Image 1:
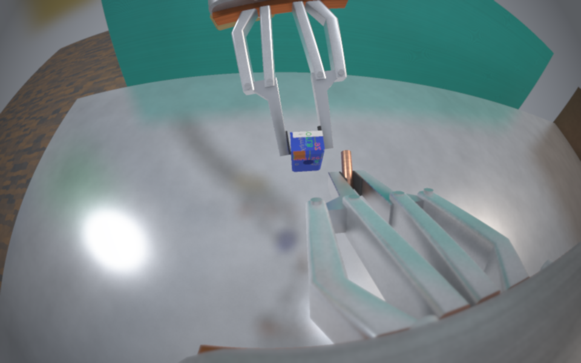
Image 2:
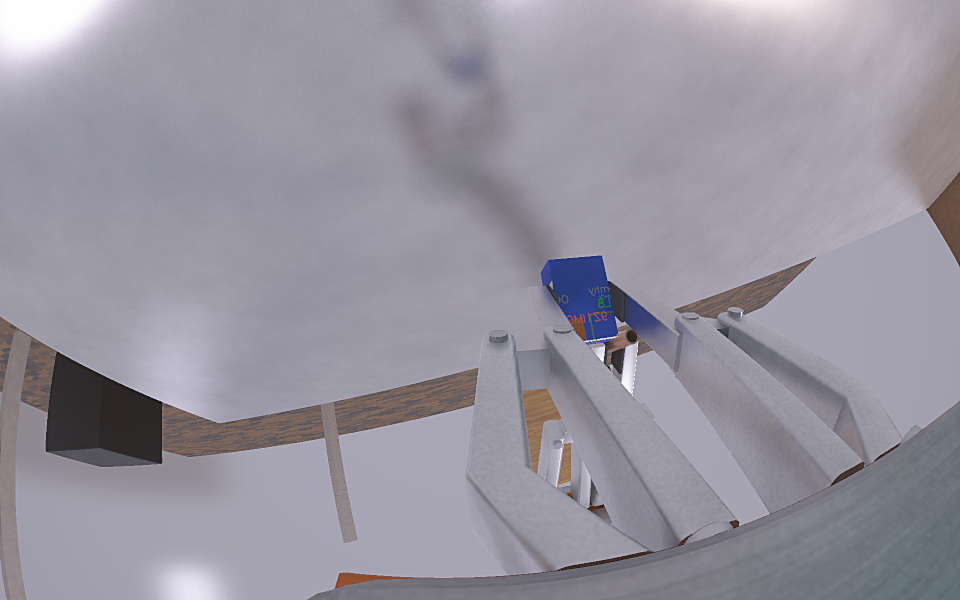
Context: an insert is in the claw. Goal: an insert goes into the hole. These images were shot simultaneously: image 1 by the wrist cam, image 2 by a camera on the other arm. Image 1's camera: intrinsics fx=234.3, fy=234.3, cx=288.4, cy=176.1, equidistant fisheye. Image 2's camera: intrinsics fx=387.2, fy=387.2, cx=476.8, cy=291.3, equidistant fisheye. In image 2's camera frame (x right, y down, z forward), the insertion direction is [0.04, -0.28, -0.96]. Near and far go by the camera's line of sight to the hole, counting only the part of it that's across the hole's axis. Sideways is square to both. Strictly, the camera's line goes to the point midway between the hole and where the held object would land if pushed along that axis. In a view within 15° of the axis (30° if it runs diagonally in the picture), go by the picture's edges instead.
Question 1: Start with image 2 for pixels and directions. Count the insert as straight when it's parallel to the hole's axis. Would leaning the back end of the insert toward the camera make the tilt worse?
Yes
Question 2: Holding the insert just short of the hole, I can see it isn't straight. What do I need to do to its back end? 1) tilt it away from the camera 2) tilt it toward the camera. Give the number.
1
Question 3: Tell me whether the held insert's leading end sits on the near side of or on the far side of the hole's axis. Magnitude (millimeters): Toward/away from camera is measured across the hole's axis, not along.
far side, 17.5 mm
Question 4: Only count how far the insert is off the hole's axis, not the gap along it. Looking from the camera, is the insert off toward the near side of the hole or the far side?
Far side
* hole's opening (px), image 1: (308, 162)
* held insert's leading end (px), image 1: (346, 152)
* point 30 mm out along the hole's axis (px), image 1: (312, 205)
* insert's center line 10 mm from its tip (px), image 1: (346, 166)
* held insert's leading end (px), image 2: (631, 336)
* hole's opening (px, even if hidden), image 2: (573, 313)
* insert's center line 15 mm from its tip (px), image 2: (614, 343)
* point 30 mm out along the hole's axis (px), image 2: (555, 328)
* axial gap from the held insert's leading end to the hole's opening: 0.5 mm
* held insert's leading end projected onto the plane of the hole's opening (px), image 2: (632, 335)
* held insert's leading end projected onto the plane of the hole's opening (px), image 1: (345, 151)
